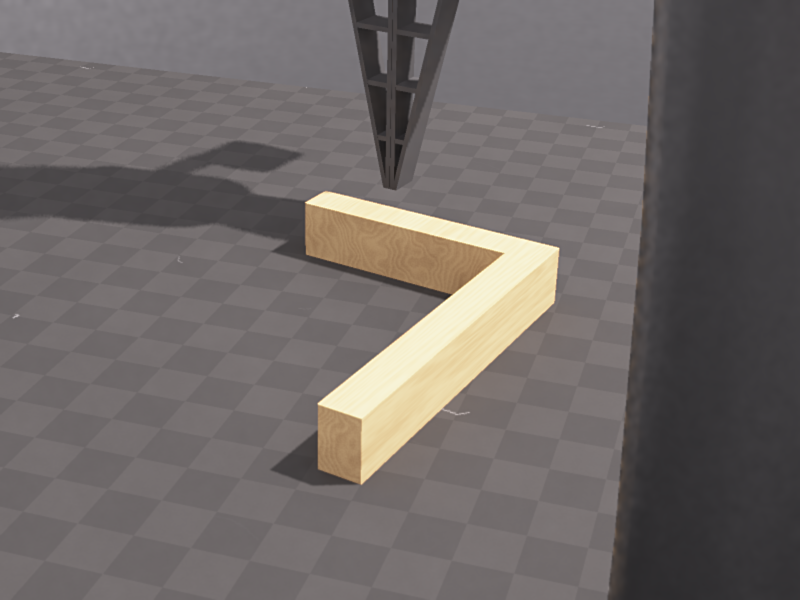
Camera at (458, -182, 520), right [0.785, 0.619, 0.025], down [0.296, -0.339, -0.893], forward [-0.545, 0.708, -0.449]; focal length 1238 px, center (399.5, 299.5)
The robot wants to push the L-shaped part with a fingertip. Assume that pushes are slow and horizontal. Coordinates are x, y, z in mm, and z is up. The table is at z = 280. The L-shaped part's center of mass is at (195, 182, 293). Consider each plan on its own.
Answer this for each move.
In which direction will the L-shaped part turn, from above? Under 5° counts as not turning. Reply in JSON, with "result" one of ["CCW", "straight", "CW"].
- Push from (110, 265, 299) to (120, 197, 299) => {"result": "CCW"}
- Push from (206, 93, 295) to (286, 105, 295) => {"result": "CCW"}
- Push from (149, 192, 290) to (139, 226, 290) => {"result": "CW"}
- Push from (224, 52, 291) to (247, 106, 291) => {"result": "CCW"}
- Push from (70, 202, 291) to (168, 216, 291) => {"result": "CW"}
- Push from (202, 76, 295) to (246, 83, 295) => {"result": "CCW"}
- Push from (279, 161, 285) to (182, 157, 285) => {"result": "CW"}
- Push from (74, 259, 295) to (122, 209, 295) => {"result": "CCW"}
